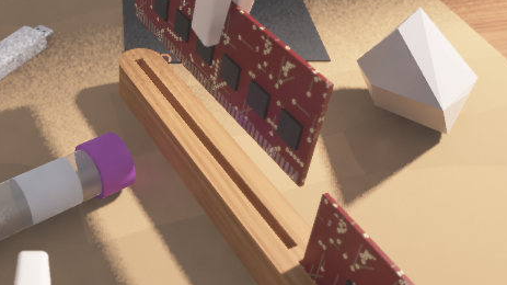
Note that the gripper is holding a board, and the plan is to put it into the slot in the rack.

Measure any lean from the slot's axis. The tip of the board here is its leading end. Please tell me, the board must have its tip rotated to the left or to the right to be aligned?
To the right.
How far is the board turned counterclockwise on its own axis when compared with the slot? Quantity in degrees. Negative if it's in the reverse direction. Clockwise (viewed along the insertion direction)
+1
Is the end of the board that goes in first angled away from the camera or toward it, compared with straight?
toward
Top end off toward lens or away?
away
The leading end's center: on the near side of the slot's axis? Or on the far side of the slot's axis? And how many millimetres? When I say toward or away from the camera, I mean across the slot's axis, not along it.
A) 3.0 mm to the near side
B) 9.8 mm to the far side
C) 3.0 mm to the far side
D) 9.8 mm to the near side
C
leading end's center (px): (205, 86)
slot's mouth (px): (203, 138)
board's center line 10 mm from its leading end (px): (209, 59)
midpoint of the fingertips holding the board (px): (215, 31)
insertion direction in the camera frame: [0.00, 0.76, 0.65]
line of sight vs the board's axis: 55 degrees
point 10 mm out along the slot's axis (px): (205, 114)
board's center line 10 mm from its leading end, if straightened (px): (208, 60)
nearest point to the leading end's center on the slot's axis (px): (208, 92)
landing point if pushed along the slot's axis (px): (200, 131)
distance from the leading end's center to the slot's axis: 3.3 mm
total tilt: 3 degrees
